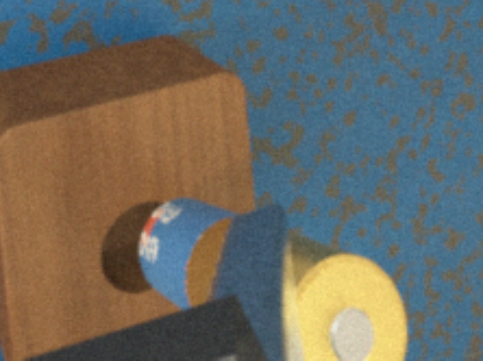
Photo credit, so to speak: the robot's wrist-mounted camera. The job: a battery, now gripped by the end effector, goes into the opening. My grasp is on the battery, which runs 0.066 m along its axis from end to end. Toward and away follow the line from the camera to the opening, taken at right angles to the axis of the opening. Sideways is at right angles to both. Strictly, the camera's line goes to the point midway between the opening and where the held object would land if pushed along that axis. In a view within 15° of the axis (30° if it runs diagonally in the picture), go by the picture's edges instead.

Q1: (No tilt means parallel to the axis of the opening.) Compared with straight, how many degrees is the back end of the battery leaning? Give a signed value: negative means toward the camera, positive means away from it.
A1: -16°

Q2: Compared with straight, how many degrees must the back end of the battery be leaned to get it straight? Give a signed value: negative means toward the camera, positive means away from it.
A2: +16°

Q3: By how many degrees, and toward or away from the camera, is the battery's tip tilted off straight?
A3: 16 degrees, away from the camera.

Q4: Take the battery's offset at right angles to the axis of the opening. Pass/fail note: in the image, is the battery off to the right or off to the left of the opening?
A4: Off to the right

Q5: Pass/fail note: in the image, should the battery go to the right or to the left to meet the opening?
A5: To the left

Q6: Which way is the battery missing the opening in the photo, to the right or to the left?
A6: It's missing it to the right.
